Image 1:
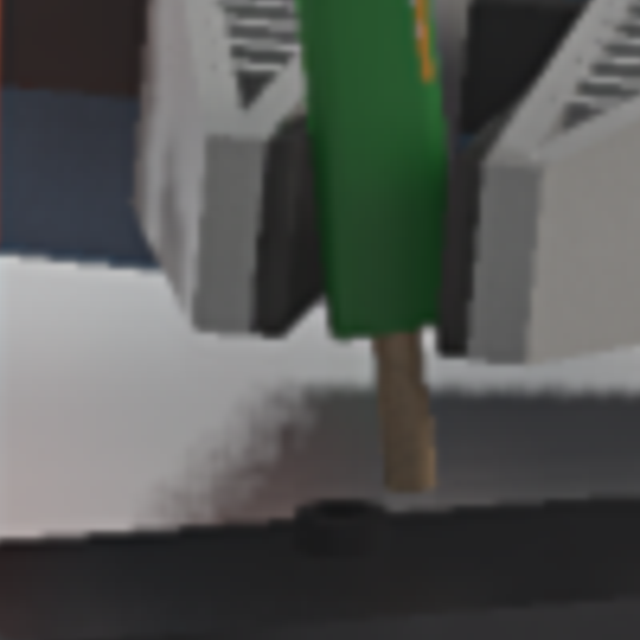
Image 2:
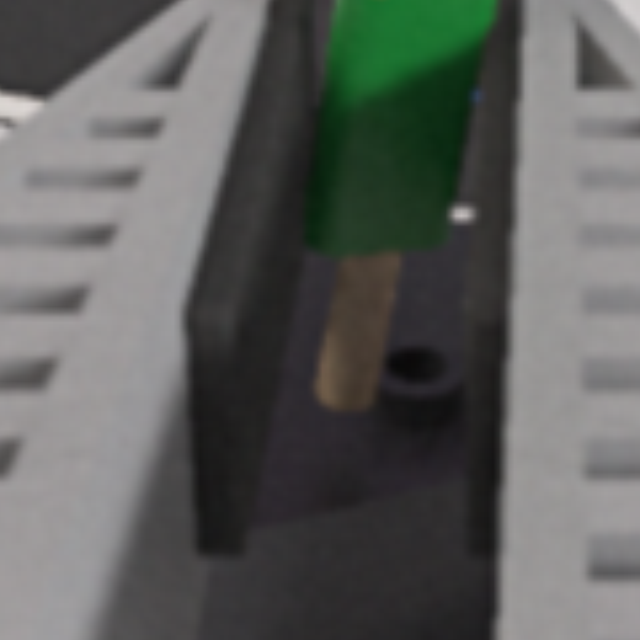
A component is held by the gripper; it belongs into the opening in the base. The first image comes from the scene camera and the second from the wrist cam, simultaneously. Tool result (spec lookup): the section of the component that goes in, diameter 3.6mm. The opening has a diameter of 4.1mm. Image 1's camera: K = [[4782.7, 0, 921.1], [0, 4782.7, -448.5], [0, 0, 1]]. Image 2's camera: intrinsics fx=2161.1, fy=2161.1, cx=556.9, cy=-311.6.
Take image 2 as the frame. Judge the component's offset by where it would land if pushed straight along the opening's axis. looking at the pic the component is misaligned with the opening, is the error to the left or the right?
to the left
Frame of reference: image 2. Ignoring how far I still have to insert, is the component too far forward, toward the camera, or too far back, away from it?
It's too far forward.
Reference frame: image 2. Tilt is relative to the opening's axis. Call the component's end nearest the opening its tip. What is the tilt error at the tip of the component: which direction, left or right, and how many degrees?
Left, 7°
